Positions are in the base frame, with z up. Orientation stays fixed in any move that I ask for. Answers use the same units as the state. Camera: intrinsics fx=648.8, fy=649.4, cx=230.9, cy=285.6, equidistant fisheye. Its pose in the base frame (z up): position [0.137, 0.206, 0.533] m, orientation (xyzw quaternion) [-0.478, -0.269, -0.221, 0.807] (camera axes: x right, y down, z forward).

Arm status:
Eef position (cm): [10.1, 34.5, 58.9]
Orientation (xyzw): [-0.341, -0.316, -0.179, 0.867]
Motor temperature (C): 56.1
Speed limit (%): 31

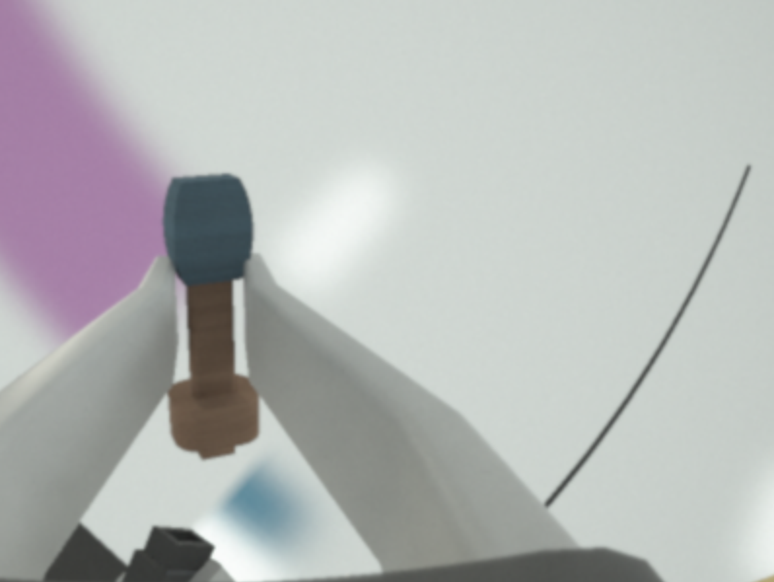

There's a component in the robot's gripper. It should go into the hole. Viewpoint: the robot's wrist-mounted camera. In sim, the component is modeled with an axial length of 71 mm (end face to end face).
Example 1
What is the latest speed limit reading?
31%
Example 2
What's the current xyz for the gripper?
[10.1, 34.5, 58.9]
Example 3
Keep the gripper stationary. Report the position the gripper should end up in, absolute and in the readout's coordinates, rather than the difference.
[10.1, 34.5, 58.9]
